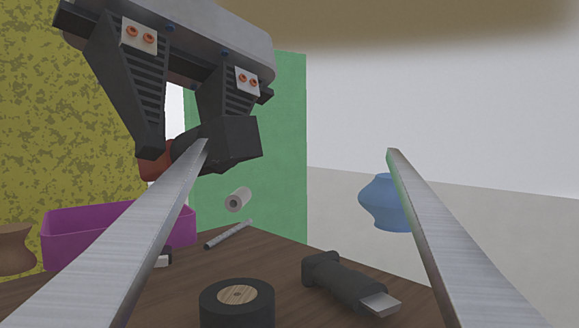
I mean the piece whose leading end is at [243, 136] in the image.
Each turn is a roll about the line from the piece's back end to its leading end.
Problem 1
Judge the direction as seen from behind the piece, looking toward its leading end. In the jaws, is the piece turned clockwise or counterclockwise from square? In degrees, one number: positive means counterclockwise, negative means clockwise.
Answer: -17
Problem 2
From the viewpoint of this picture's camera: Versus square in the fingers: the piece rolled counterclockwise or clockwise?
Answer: counterclockwise
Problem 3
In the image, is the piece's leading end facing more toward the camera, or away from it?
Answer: toward
